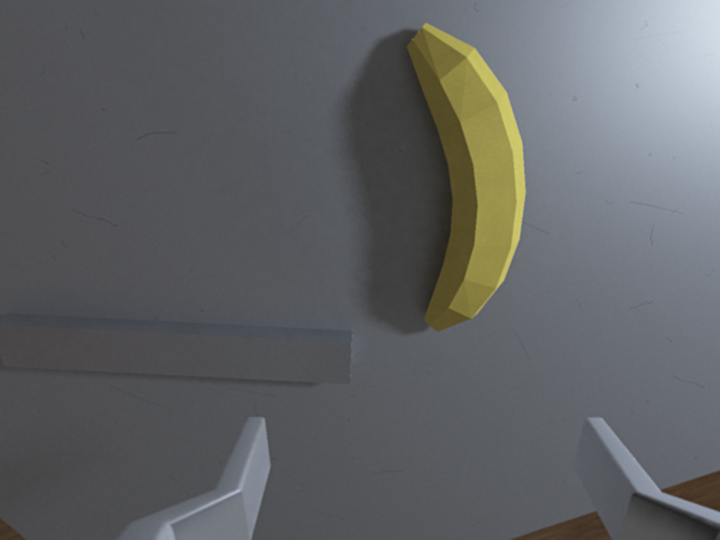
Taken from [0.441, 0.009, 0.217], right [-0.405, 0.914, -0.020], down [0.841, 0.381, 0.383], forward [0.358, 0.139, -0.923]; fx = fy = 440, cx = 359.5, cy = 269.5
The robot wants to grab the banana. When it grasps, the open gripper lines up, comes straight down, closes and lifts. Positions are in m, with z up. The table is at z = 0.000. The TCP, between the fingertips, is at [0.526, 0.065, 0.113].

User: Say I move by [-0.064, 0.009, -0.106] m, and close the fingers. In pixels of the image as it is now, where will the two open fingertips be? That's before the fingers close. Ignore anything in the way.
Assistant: [375, 192] and [574, 190]

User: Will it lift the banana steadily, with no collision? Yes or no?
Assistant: Yes

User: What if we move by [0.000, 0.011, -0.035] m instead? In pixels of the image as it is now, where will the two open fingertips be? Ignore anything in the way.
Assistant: [313, 384] and [561, 384]

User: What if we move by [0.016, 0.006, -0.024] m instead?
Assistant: [283, 429] and [539, 430]
